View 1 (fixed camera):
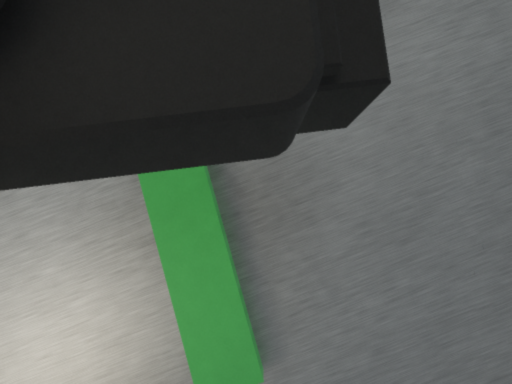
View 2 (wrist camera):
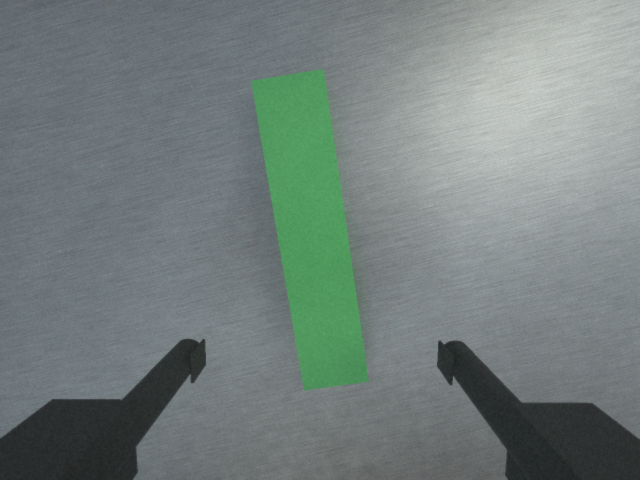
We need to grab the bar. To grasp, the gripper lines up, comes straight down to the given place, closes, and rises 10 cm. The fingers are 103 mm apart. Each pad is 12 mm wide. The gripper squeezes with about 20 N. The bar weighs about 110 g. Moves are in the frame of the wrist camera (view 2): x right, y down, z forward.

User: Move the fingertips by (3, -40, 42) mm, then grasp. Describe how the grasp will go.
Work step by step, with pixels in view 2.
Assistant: Open fingertips: (236, 258) and (417, 258)
Their height above the table: 10 mm
Way in: clear.
The fingers overlap it by 9 mm from their tips.
Width at the pads: 39 mm
Once gripped, the pads press on it about 10° from head-on.
Weight: about 110 g
Center of mass: (313, 237), 12 mm horizontally from the middle of where it's gripped
The pads can hold that.
Answer: It's held firmly, and lifts cleanly.

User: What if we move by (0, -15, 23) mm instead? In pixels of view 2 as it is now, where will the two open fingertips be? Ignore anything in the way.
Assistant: (220, 308) and (422, 309)

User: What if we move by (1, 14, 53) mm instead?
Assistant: (237, 346) and (409, 348)

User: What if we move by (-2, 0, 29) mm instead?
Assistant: (220, 333) and (414, 335)

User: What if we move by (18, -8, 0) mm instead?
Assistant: (245, 334) and (477, 335)

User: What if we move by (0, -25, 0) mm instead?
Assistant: (205, 295) and (437, 297)

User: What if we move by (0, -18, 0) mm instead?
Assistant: (205, 311) and (437, 313)

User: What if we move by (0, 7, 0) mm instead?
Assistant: (205, 368) and (437, 370)

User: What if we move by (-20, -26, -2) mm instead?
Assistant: (159, 293) and (393, 294)
